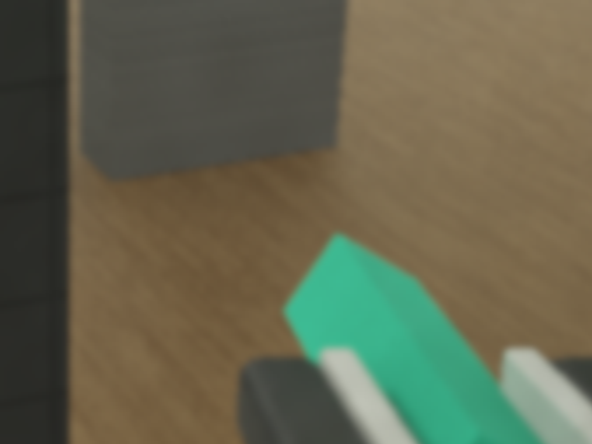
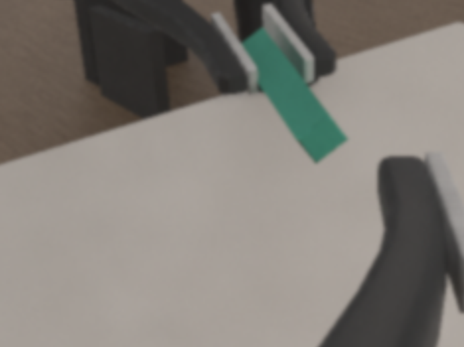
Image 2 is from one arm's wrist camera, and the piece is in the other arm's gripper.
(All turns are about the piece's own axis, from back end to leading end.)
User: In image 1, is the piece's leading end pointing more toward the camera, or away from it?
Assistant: Away
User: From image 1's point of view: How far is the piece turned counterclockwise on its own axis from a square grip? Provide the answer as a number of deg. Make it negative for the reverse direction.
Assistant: -31
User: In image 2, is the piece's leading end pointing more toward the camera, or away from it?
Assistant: Toward
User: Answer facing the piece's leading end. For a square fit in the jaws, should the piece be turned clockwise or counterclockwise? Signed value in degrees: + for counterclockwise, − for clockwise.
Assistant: -31
